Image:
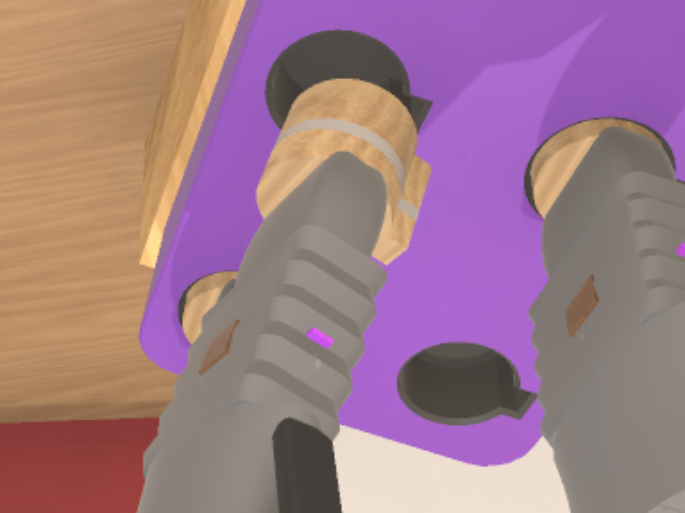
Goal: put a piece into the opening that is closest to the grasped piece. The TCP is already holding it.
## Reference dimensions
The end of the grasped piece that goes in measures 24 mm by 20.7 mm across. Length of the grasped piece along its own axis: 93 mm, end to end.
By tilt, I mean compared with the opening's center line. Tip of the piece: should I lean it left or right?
Left.
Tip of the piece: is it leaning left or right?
Right.
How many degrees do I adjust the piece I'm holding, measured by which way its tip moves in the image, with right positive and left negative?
-11°
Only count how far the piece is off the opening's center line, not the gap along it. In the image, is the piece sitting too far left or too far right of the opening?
Right
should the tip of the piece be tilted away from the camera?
yes
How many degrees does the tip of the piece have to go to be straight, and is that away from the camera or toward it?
8°, away from the camera
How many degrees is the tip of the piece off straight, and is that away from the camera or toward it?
8°, toward the camera
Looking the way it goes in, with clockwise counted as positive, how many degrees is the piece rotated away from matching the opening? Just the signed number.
+14
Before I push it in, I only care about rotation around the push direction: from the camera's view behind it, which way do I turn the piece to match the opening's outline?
Counterclockwise
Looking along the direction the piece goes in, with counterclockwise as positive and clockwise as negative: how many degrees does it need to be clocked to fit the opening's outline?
14°
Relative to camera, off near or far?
Far
